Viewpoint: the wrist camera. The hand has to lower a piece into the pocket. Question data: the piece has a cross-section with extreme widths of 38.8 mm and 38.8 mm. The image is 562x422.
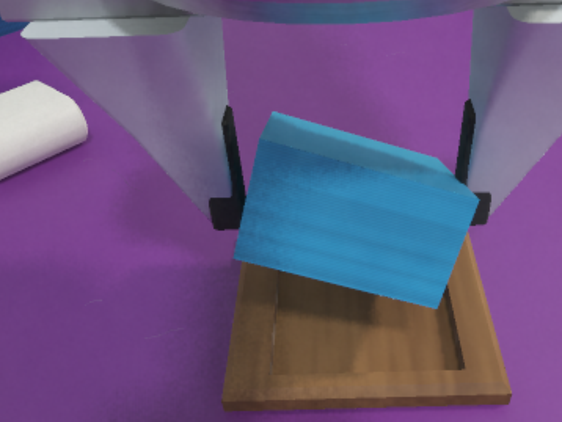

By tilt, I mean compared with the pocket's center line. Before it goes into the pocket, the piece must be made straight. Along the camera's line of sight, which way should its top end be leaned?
Toward the camera
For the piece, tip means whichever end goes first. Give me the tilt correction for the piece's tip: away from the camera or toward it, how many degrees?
Away from the camera, 21°
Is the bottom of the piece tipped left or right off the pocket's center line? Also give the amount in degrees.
17 degrees left
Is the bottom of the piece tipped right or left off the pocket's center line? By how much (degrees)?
17 degrees left
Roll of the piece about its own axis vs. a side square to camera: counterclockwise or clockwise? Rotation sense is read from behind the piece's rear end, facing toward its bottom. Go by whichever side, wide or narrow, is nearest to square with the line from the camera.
Counterclockwise
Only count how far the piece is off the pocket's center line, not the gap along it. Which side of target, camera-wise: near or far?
Far.
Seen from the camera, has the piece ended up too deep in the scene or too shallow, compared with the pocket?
Too deep
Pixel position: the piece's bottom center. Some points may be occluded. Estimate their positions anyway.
(333, 250)
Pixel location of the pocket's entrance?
(362, 304)
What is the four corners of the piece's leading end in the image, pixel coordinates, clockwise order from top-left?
(252, 203), (407, 244), (437, 309), (232, 258)
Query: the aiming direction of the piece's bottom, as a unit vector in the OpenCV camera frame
[-0.27, 0.87, 0.42]
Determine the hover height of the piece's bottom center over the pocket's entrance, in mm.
13.6
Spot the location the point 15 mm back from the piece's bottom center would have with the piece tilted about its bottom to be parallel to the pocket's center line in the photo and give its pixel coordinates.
(331, 189)
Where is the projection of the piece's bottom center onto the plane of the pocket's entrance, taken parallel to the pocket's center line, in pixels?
(335, 296)
